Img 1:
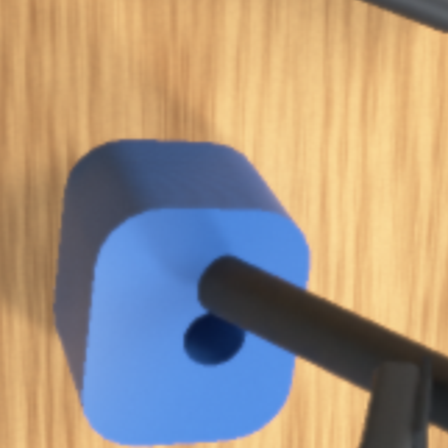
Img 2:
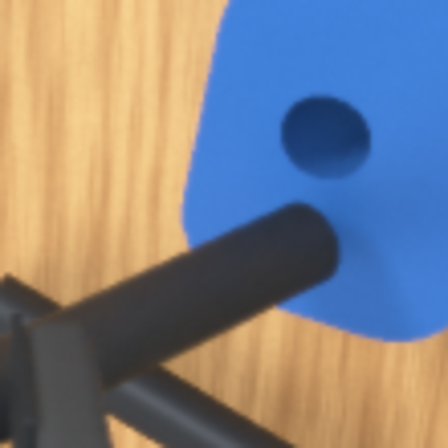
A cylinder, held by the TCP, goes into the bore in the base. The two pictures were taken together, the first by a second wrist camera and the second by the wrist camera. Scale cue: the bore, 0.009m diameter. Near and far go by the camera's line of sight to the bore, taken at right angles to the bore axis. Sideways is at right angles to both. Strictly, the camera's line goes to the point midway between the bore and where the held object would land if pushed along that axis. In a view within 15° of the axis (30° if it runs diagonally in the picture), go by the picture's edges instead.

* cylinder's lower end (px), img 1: (221, 283)
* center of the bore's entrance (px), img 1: (214, 338)
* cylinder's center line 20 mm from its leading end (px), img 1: (321, 332)
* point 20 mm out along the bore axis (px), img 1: (251, 408)
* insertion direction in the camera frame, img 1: [-0.46, -0.39, 0.80]
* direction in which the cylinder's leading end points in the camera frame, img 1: [-0.80, -0.30, 0.52]
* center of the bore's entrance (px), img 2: (325, 138)
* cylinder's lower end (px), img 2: (306, 242)
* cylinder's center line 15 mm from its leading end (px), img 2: (201, 293)
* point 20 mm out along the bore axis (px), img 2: (272, 226)
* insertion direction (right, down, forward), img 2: [0.39, -0.38, 0.84]
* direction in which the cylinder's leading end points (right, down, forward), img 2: [0.75, -0.28, 0.60]
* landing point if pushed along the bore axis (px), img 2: (313, 230)
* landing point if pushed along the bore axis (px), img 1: (216, 274)
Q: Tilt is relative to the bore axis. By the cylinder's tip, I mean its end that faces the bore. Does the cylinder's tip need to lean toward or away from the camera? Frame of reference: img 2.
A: It needs to lean away from the camera.
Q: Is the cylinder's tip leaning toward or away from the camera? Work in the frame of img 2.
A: It's leaning toward the camera.
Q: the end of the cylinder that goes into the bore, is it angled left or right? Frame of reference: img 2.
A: right
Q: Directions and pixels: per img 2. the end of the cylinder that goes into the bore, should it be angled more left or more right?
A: left
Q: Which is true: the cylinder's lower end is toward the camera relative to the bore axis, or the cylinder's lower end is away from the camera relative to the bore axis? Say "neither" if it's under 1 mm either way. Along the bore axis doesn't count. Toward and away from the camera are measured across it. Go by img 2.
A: away
